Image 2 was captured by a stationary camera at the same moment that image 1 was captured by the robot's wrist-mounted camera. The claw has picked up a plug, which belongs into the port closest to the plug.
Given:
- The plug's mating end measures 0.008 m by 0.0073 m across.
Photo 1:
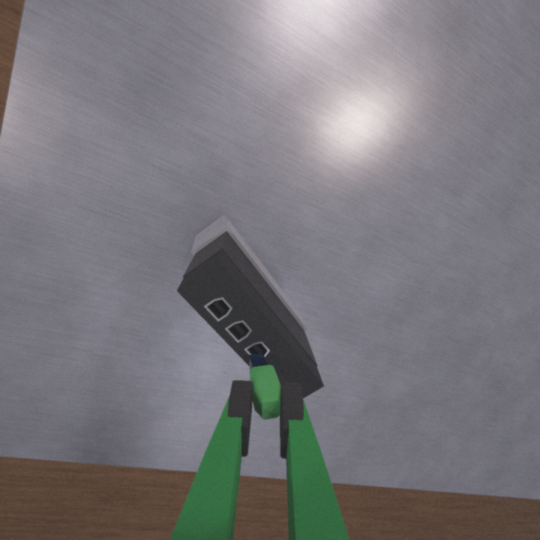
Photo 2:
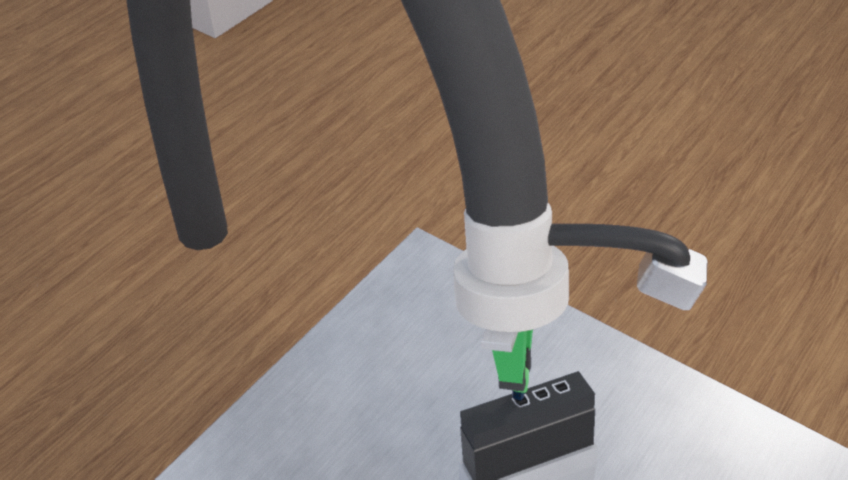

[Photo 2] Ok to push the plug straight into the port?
Not yet. Tilt the plug's rear end 8.3° further from the camera, pivoting on its tip. Turn it 36.4° anticlockwise, as seen from its rear end. Shift the plug 2 mm to the right and 1 mm nearer to the camera. Then push it straight in.
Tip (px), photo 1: (256, 360)
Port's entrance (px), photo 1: (258, 350)
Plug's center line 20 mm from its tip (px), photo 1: (265, 390)
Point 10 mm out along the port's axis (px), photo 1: (259, 364)
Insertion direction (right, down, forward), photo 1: [-0.09, -0.37, 0.93]
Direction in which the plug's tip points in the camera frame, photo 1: [-0.23, -0.31, 0.92]
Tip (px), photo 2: (518, 395)
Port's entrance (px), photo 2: (521, 400)
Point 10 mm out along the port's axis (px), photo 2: (521, 390)
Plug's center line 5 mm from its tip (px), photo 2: (518, 391)
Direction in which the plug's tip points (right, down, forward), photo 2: [0.06, 0.69, 0.72]
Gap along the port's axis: 4 mm
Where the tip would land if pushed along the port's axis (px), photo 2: (518, 399)
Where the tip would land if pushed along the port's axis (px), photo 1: (256, 355)

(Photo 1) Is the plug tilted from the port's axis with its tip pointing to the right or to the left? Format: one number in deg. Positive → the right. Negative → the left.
-8.0

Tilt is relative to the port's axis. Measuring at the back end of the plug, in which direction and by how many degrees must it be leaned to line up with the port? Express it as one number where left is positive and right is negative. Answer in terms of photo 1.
+8.0°

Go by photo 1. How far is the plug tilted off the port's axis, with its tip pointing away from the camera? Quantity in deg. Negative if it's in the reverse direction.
2.4
